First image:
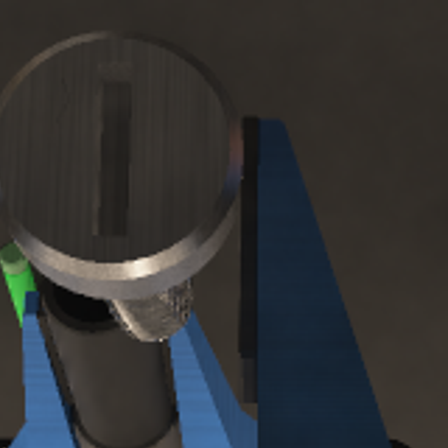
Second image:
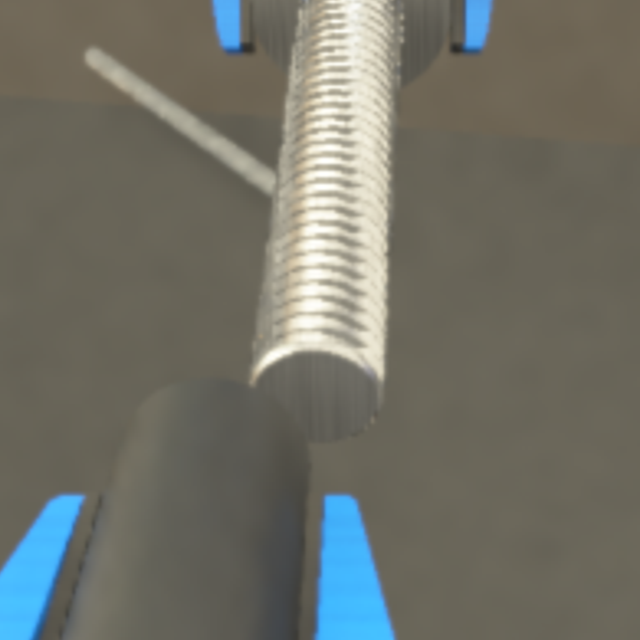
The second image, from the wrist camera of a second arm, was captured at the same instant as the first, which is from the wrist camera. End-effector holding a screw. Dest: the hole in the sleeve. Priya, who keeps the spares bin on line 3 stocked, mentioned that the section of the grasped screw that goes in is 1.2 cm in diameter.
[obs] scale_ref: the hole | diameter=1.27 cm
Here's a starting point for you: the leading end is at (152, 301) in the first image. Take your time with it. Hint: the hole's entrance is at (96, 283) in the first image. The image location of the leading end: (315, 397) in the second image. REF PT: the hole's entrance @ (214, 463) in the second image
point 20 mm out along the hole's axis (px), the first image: (79, 214)
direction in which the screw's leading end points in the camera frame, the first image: [-0.02, 0.29, 0.96]
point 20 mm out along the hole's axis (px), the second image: (232, 362)
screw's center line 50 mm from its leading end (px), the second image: (344, 80)
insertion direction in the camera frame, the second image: [0.00, 0.54, -0.84]
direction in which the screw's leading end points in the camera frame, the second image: [-0.04, 0.75, -0.66]
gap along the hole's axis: 3 mm
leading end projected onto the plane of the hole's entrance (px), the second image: (314, 415)
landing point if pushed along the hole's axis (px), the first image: (154, 311)

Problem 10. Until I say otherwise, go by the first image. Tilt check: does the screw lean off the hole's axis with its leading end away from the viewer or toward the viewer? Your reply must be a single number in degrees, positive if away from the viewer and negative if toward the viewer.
16

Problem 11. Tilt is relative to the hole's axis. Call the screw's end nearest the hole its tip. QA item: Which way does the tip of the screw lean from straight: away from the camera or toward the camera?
The tip leans 16° away from the camera.

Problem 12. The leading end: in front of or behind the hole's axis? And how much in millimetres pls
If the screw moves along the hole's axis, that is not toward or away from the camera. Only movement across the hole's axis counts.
in front, 6 mm

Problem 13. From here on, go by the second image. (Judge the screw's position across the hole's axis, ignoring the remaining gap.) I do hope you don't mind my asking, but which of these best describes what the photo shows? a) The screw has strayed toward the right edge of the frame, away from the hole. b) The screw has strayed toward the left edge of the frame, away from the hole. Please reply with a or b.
a
